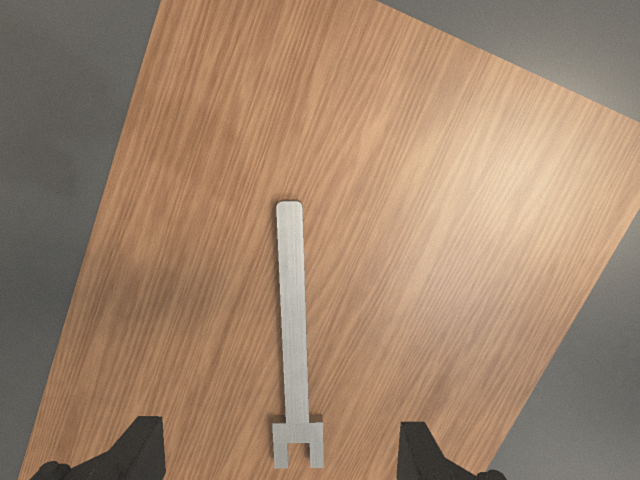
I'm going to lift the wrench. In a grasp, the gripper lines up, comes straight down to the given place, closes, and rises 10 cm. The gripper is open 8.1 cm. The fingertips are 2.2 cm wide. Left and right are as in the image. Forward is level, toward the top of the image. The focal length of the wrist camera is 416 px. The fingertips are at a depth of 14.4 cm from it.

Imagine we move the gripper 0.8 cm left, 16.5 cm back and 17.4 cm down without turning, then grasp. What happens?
It swings in the fingers, since they grip too far from its center of mass.

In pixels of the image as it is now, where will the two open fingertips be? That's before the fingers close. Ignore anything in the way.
[245, 469] and [342, 471]

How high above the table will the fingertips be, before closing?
0.5 cm

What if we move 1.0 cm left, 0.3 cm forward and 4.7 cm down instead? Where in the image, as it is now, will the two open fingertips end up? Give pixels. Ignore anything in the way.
[179, 366] and [358, 370]

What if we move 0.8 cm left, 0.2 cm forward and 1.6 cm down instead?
[158, 412] and [369, 416]
